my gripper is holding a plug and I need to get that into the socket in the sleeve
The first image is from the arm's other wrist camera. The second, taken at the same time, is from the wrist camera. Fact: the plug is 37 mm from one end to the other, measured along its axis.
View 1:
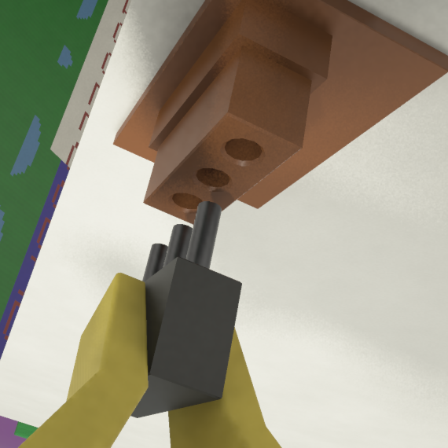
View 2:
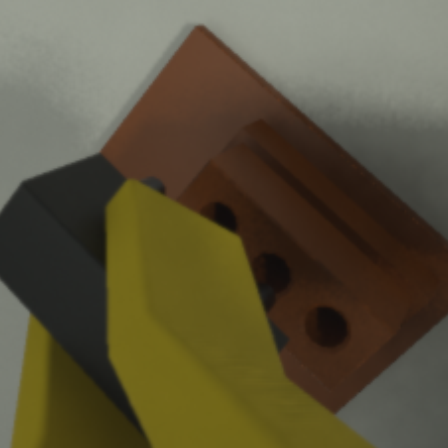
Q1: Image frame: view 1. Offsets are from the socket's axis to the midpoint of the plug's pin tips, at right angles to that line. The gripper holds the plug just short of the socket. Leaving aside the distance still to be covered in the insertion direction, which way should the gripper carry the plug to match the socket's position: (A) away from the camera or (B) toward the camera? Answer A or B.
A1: B
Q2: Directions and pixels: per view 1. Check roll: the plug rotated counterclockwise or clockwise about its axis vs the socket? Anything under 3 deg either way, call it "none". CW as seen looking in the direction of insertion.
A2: none
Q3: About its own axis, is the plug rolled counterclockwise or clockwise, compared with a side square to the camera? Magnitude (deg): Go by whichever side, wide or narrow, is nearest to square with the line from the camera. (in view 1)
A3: Clockwise, 20 deg
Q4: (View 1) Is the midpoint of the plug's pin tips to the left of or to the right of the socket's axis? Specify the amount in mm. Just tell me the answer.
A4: Left, 3.5 mm
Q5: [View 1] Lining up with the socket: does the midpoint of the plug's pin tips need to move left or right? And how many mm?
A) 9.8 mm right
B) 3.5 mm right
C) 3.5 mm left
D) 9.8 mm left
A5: B
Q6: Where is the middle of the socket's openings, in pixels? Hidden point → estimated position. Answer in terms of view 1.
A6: [212, 180]
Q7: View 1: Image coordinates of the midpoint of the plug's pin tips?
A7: [183, 229]
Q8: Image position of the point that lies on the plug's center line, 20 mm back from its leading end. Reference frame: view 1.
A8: [163, 315]
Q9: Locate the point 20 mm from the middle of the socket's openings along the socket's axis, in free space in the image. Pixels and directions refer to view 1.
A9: [193, 265]
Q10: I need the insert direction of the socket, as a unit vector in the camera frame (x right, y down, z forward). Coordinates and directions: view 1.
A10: [0.25, -0.85, 0.46]
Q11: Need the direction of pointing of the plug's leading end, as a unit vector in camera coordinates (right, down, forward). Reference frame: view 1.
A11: [0.25, -0.85, 0.46]
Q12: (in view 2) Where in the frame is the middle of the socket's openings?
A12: [268, 274]
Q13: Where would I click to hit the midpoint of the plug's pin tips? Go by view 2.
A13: [205, 242]
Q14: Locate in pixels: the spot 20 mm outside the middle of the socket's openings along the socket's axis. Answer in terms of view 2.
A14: [226, 315]
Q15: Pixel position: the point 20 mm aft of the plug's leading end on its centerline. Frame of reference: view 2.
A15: [153, 280]
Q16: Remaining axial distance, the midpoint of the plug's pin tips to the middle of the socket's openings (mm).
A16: 7.5 mm
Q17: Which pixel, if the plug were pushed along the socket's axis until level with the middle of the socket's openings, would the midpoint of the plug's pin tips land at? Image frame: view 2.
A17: [222, 230]
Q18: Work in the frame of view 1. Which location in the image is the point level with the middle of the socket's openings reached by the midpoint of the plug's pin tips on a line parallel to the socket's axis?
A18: [190, 200]
